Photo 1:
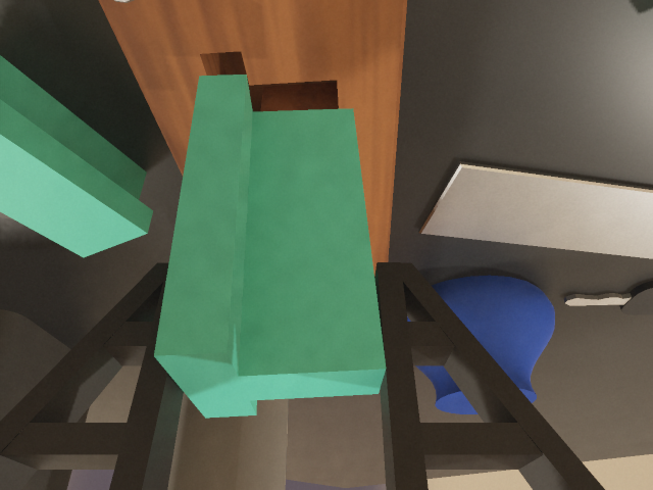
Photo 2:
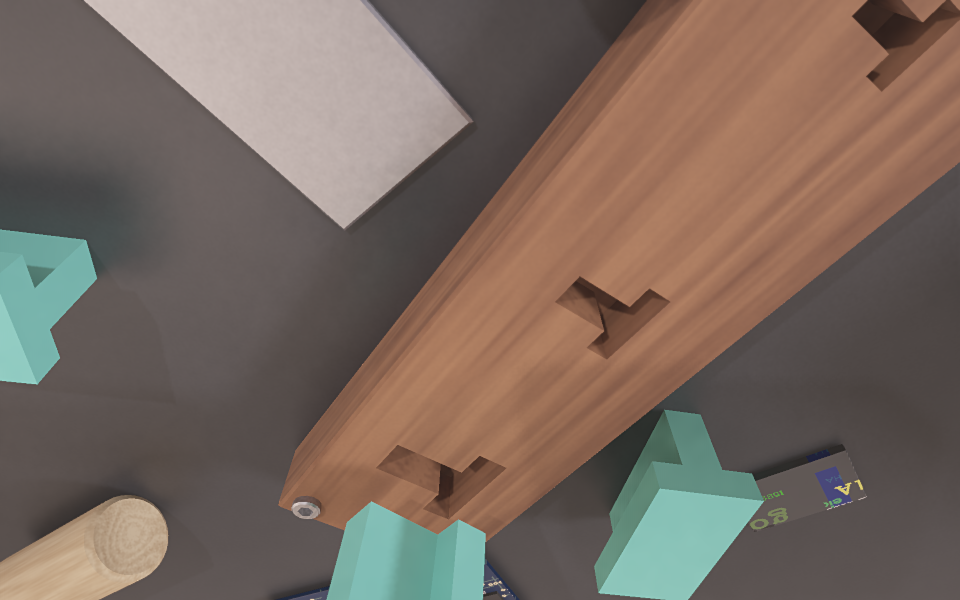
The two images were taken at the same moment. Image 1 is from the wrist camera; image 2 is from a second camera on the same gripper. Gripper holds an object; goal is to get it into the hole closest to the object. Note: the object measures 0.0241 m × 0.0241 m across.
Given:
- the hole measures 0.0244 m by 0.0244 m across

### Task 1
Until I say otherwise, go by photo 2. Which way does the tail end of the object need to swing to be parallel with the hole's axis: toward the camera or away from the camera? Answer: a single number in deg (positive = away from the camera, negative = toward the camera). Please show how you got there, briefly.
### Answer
If it were straight, the object would be seen about 58° from end-on
It's seen about 57° from end-on
Its tail end leans 58 - 57 = 1° toward the camera, so its tip points away from the camera
=> 1

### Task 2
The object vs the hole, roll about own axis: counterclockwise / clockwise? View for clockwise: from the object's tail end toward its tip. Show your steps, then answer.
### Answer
Across its tip, its midline runs from (358, 512) to (451, 557)
Matched to the hole, that would run from (356, 513) to (453, 555)
So it's rolled about 4° clockwise
=> Clockwise

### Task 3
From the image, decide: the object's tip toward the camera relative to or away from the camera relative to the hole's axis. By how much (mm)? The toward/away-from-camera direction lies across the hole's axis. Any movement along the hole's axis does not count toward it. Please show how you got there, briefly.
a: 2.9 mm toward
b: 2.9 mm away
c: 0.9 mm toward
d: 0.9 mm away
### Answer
Photo 2: tip at (406, 535), hole at (432, 476)
Photo 1: tip at (283, 132), hole at (277, 104)
Let g be the gap along the axis, d the offset away from photo 2's camera, and s the offset to the right in photo 2
s ≈ -4.5 mm
In photo 2 it looks 12.4 mm out along the axis: 0.8 g + 0.6 d + 0.01 s = 12.4
In photo 1 it looks 4.6 mm out along the axis: 0.64 g - 0.58 d + 0.5 s = 4.6
Solving: g = 13.4 mm, d = 2.9 mm
=> b

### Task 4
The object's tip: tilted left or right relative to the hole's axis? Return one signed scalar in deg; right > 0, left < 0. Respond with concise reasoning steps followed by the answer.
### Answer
Tip at (406, 535)
10 mm back along its center line: (399, 580)
If it were straight, that would be at (401, 581)
The difference has a component of 2.2 px left
At about 5.0 px/mm, that's 2.2 / 5.0 = 0.4 mm
Its tail end leans asin(0.4 / 10) = 2° that way, so its tip points right
=> 2
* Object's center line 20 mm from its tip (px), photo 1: (283, 223)
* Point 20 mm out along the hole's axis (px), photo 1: (271, 179)
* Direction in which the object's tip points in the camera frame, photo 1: [-0.05, -0.83, 0.56]
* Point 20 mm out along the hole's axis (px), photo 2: (425, 558)
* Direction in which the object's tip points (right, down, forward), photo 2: [0.04, -0.57, 0.82]
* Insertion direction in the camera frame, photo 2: [0.00, -0.59, 0.81]
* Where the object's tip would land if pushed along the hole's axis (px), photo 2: (412, 482)
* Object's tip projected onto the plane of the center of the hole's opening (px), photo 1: (287, 84)

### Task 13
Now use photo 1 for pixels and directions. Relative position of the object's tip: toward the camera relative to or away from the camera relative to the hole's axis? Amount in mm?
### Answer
Toward, 5.1 mm

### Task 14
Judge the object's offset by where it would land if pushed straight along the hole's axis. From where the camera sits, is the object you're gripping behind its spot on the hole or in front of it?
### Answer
In front

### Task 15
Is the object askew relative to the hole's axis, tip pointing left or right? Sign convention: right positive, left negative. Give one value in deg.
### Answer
-3
